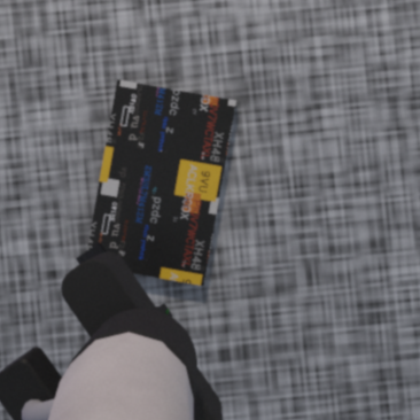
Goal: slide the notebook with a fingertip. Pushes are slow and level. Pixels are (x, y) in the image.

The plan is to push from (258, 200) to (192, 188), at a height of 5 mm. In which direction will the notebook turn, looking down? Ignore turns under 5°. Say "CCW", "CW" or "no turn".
no turn
